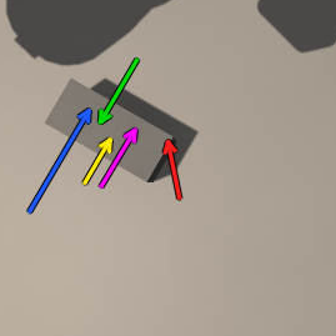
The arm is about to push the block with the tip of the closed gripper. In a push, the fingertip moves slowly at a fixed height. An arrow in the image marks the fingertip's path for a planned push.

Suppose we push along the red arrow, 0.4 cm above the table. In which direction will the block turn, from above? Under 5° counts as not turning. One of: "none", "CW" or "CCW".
CCW
